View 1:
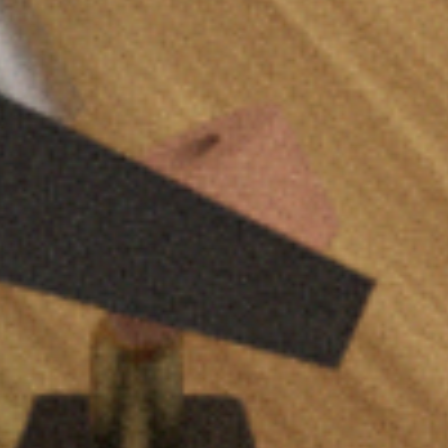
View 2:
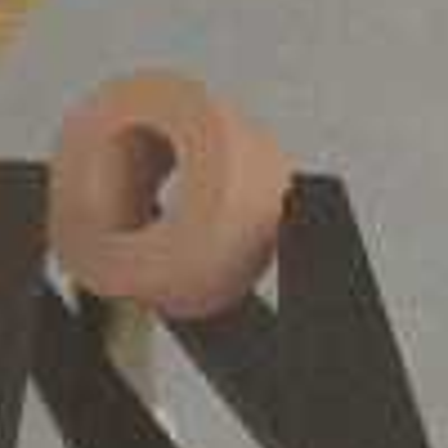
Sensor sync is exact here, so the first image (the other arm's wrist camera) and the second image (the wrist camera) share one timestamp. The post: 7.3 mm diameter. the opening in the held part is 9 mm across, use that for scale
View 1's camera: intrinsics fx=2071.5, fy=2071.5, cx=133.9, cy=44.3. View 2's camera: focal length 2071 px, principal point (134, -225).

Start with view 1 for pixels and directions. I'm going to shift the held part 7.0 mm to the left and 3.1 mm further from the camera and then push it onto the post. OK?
No. Swing the held part's rear end 28.8° to the right and 18.1° nearer to the camera, pivoting on its leading end. Then make that move, and guide it straight on.
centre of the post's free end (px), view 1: (136, 328)
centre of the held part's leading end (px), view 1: (229, 279)
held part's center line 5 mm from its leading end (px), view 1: (198, 221)
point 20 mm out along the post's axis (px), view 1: (137, 101)
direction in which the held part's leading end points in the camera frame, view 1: [0.47, 0.87, 0.13]
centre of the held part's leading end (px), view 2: (197, 208)
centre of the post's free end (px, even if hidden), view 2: (110, 254)
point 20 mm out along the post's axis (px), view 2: (105, 167)
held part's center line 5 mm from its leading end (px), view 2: (164, 194)
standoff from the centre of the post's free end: 6.7 mm
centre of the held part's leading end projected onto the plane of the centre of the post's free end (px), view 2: (196, 236)
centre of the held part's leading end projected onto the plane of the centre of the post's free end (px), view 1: (227, 353)
